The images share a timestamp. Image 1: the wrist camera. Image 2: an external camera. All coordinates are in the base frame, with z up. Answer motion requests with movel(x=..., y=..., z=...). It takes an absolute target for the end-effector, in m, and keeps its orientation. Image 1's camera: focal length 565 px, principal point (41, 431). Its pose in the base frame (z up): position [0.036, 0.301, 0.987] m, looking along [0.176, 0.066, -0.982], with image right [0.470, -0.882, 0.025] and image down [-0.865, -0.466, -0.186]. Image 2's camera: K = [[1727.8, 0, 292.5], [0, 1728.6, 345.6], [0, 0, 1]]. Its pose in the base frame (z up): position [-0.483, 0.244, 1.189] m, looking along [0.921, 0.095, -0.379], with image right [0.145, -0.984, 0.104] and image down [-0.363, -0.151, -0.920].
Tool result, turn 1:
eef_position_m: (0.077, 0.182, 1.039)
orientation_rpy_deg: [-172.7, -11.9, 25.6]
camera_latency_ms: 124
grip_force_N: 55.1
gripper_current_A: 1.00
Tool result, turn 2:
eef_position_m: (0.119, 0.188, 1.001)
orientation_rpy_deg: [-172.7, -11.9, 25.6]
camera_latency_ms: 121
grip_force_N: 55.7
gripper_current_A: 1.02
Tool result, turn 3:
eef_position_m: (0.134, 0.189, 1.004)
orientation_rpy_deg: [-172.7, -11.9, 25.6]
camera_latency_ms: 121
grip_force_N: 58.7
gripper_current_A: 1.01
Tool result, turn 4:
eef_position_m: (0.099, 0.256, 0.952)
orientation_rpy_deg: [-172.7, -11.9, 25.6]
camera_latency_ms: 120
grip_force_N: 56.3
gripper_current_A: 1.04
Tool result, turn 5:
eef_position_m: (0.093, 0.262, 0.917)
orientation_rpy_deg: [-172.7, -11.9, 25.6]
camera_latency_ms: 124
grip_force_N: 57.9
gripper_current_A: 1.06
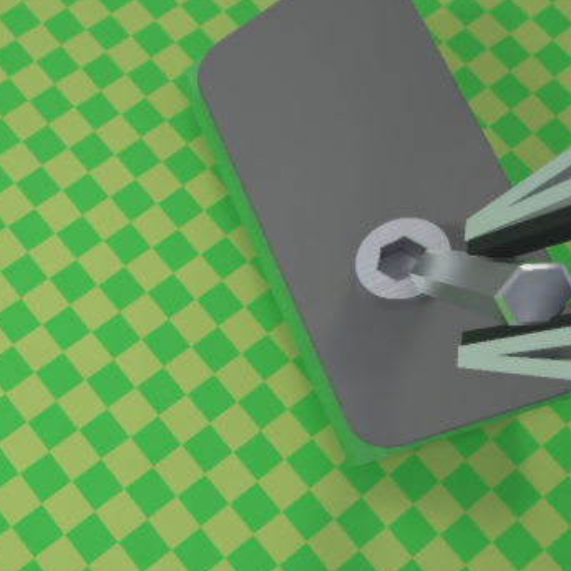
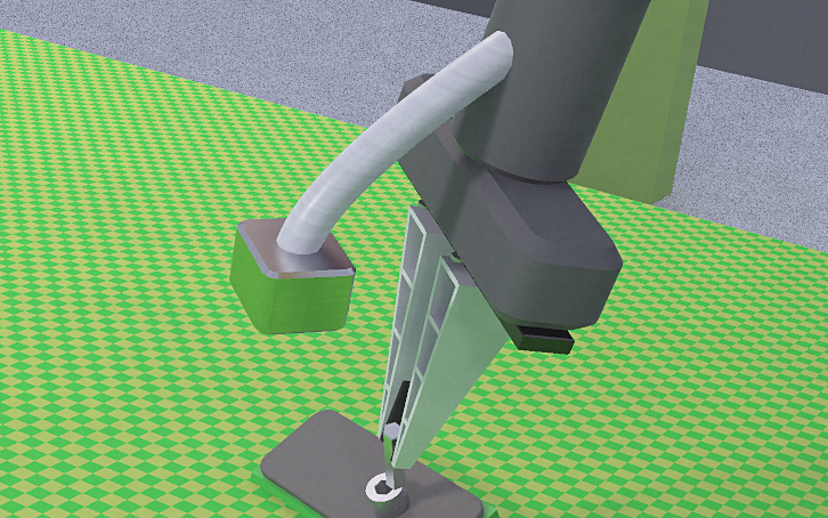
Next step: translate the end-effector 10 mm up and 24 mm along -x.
movel(x=0.069, y=0.262, z=0.927)

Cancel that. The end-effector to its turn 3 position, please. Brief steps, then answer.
Now at (0.093, 0.262, 0.917)
Move by (0.041, -0.073, 0.087)
x: 0.093 + 0.041 = 0.134
y: 0.262 - 0.073 = 0.189
z: 0.917 + 0.087 = 1.004
Final answer: movel(x=0.134, y=0.189, z=1.004)
